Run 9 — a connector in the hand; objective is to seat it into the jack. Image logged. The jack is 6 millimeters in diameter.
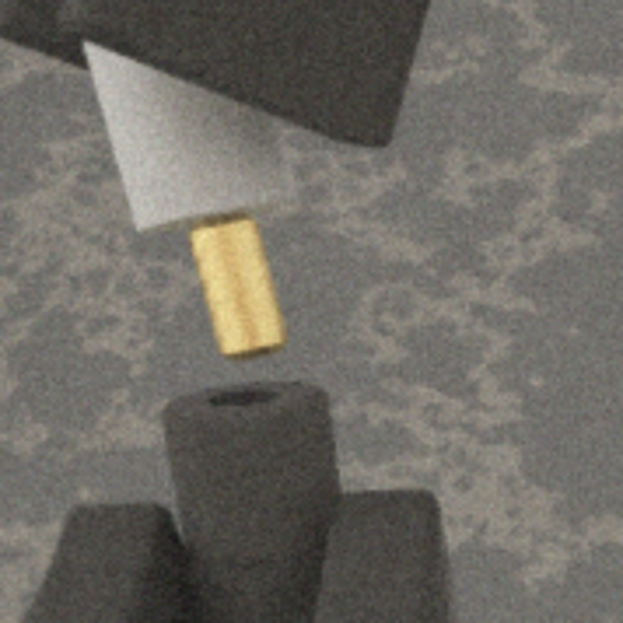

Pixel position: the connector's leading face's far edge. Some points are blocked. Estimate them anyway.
[257, 355]
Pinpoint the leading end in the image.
[257, 356]
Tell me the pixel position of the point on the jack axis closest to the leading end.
[238, 351]
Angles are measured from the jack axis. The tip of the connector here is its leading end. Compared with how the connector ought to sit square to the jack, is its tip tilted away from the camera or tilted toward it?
Toward it
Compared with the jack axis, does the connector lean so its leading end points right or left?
right
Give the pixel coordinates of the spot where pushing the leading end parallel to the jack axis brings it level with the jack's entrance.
[264, 404]
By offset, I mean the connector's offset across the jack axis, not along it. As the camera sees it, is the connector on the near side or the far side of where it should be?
the near side
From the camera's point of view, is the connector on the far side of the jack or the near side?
The near side
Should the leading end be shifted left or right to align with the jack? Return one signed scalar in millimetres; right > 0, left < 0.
-1.4
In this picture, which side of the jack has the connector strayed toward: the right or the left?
It has strayed toward the right.
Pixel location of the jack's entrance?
[245, 398]
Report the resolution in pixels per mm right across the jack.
12.4
